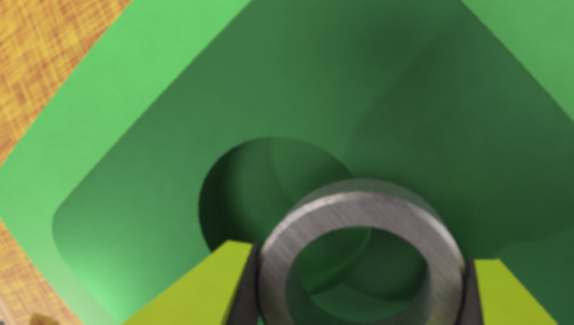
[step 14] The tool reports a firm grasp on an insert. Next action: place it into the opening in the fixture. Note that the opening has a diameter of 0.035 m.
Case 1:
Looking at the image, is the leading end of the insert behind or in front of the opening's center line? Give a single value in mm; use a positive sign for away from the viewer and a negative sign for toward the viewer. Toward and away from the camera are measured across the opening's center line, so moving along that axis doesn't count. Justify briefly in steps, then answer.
Leading end at (362, 266), opening at (281, 222)
Gap along the axis ≈ 3.9 mm
Pushed straight in, it lands at (363, 257)
Its miss has a component of 6.6 px away from the viewer
Scale that way ≈ 4.52 px/mm
Offset = 6.6 / 4.52 = 1.5 mm
Answer: 1.5
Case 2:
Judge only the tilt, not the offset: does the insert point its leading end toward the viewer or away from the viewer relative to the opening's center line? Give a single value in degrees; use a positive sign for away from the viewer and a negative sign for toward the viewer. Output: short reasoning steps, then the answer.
If it were straight, the insert would be seen about 27° from end-on
It's seen about 19° from end-on
Its tail end leans 27 - 19 = 8° toward the viewer, so its leading end points away from the viewer
Answer: 8
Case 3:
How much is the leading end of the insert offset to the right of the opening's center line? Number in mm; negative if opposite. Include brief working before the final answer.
Leading end at (362, 266), opening at (281, 222)
Gap along the axis ≈ 3.9 mm
Pushed straight in, it lands at (363, 257)
Its miss has a component of 90.0 px to the right
Scale that way ≈ 5.14 px/mm
Offset = 90.0 / 5.14 = 17.5 mm
Answer: 17.5
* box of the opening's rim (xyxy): [198, 136, 370, 297]
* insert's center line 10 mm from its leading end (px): (360, 285)
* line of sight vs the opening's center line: 25 degrees
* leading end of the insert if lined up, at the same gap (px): (276, 229)
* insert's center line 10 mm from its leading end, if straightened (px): (358, 291)
